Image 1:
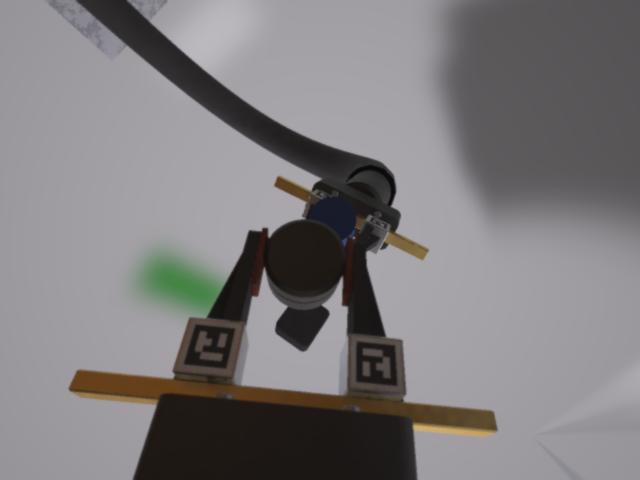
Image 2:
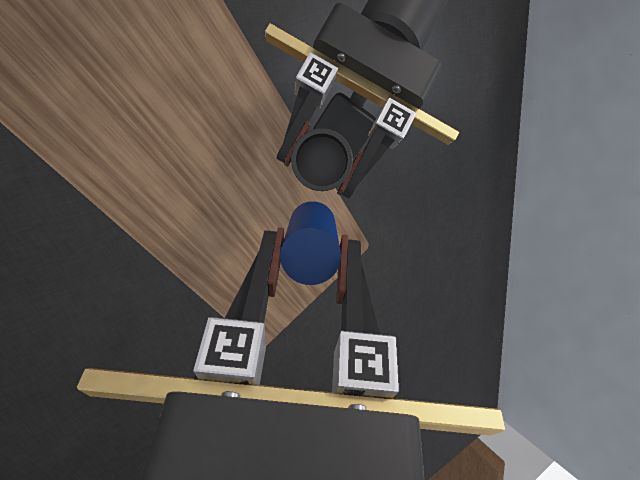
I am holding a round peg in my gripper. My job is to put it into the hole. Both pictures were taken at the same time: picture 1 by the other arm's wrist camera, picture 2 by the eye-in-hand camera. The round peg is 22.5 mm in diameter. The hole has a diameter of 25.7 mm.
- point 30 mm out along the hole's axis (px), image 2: (322, 154)
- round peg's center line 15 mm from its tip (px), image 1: (332, 227)
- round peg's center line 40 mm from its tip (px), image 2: (310, 250)
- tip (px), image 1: (332, 219)
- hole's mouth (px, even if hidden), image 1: (303, 274)
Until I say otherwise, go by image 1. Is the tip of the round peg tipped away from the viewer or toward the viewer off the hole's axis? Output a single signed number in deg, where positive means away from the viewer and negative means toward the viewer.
-9
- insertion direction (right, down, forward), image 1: [0.08, -0.38, -0.92]
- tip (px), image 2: (312, 223)
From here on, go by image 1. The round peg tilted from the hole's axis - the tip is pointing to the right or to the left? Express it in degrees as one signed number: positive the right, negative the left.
-4
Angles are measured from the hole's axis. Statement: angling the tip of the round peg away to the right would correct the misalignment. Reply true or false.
true
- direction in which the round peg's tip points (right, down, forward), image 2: [0.00, -0.31, 0.95]
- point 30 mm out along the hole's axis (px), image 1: (301, 291)
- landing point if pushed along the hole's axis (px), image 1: (333, 214)
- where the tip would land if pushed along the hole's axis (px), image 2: (312, 222)
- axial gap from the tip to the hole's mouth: 4.5 mm
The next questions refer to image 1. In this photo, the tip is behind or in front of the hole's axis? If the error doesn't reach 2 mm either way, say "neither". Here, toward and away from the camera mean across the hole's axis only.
behind
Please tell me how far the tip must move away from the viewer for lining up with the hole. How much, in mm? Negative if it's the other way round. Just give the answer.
-30.4
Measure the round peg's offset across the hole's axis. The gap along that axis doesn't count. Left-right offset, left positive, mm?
-8.0 mm
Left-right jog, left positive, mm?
8.0 mm
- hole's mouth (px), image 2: (321, 160)
